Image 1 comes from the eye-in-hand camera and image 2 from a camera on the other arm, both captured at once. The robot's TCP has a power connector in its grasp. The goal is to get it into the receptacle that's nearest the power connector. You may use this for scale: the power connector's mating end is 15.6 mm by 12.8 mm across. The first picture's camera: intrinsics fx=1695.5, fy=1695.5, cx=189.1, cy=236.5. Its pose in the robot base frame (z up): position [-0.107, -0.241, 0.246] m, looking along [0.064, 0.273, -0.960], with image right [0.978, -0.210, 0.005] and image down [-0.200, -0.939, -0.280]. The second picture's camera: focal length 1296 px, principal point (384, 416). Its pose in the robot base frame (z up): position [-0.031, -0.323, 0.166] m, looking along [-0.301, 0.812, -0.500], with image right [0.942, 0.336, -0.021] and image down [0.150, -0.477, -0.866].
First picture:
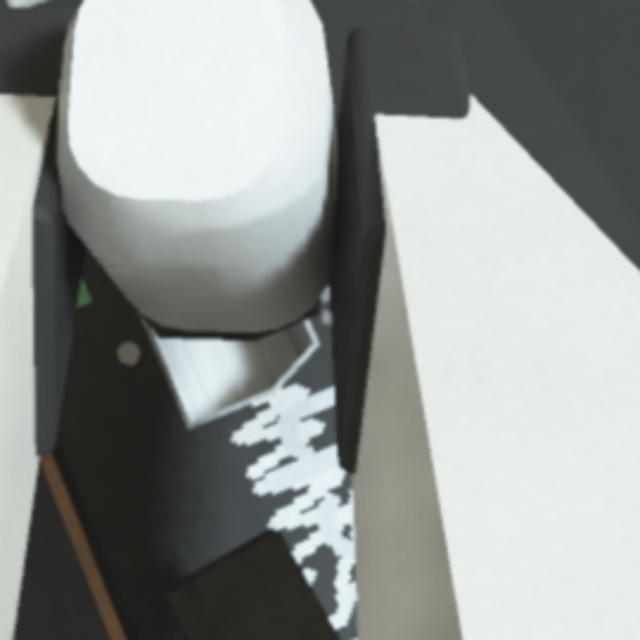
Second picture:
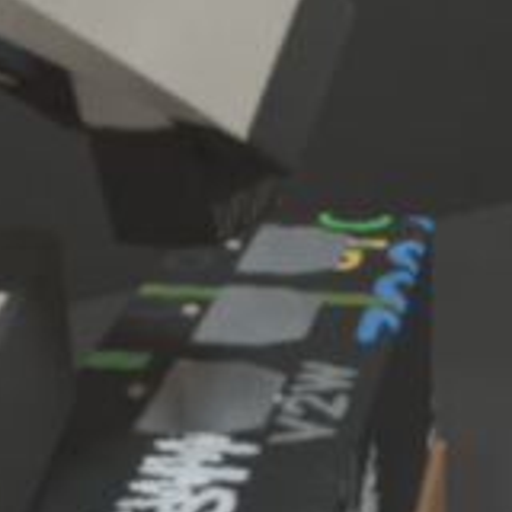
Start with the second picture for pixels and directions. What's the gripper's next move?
Swing the power connector's tail end 7° right and 3° to the near side, pivoting on its bottom. Roll it 26° counterclockwise, as seen from its tail end. Shift the power connector 1.1 mm left. Then slide it straight in.
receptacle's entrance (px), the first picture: (223, 315)
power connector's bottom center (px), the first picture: (243, 246)
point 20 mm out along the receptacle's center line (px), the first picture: (229, 257)
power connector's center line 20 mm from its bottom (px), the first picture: (216, 177)
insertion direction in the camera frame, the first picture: [-0.01, 0.28, 0.96]
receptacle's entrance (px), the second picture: (214, 397)
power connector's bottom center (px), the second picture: (208, 221)
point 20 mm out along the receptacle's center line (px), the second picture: (198, 236)
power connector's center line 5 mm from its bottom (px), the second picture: (197, 177)
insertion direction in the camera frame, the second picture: [0.02, 0.87, 0.50]
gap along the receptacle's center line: 21.8 mm
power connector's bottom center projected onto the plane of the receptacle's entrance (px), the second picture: (224, 397)
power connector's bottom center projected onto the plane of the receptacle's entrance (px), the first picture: (235, 310)
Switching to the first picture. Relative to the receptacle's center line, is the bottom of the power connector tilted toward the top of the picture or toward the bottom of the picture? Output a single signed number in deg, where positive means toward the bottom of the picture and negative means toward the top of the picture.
-2
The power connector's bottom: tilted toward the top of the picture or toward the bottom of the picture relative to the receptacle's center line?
up
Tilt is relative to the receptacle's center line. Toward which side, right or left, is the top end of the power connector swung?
left
